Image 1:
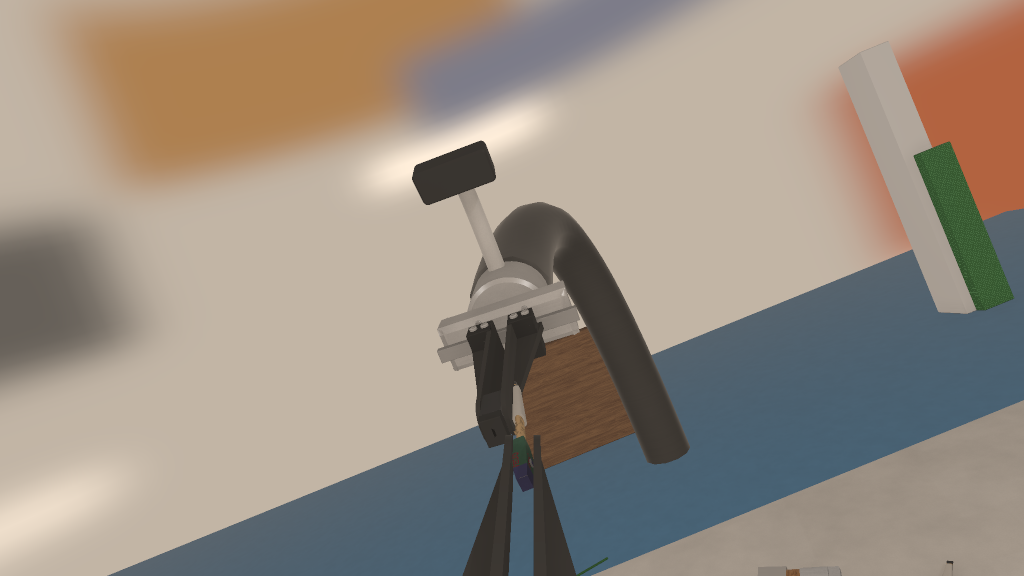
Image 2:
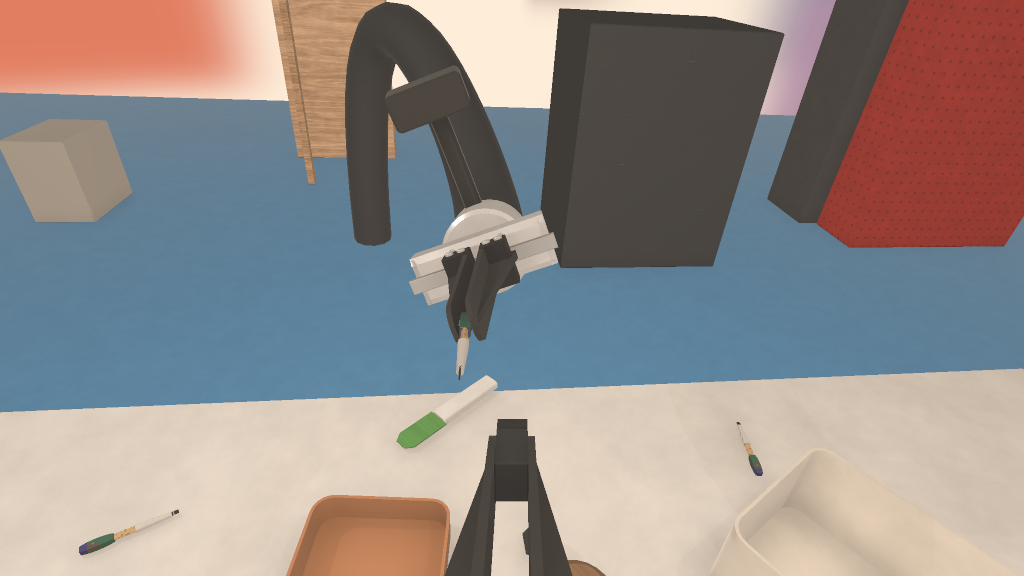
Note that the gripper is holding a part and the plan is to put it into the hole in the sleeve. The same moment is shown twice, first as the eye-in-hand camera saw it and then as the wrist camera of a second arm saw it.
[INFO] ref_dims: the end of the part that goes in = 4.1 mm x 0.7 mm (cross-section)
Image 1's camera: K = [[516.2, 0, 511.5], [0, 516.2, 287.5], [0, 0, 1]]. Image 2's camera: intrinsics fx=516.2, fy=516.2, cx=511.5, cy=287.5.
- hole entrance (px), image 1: [494, 432]
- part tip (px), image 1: [516, 383]
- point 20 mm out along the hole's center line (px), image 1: [490, 459]
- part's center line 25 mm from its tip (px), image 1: [519, 414]
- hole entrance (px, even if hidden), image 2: [512, 436]
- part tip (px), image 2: [459, 376]
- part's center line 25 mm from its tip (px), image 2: [462, 349]
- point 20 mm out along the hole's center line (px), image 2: [513, 407]
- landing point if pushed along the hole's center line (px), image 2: [458, 380]
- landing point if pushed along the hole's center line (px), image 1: [516, 380]
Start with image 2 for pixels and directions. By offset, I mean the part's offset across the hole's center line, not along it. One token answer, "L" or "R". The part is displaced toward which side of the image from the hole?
L
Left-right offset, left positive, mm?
21.9 mm
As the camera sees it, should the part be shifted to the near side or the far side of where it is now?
the far side
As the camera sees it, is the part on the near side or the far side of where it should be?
the near side
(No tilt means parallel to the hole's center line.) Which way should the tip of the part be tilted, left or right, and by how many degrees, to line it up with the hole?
Left, 3 degrees
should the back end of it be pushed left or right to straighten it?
right
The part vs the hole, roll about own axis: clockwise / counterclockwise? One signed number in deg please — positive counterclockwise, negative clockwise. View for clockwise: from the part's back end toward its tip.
4
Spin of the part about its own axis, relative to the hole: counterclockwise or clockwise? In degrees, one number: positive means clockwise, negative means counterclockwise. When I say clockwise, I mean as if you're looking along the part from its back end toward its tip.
-4
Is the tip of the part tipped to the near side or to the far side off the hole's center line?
near side
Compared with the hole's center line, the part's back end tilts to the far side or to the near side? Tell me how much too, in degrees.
2° to the far side
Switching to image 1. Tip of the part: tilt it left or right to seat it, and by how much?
Right by 4°
